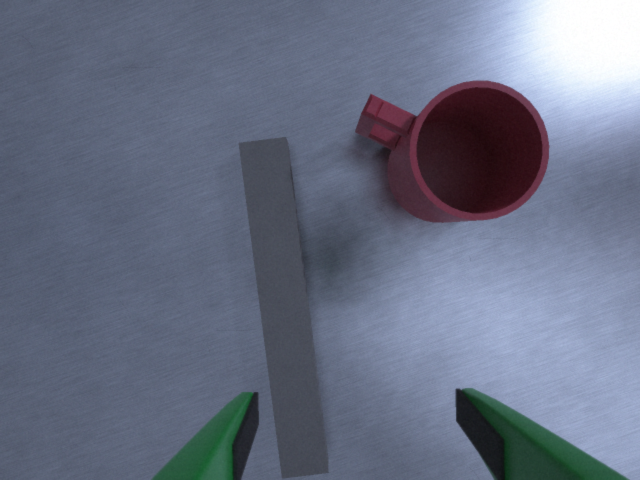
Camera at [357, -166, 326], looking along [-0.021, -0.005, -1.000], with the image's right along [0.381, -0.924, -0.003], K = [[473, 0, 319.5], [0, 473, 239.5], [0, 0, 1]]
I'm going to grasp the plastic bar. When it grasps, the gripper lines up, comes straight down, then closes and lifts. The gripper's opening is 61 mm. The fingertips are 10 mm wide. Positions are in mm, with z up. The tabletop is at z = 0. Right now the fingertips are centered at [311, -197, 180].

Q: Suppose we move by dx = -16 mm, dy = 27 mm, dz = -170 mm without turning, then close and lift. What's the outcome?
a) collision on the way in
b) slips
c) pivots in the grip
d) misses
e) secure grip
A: e

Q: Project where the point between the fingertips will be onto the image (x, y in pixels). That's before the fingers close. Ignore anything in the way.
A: [292, 319]

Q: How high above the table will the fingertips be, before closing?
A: 10 mm
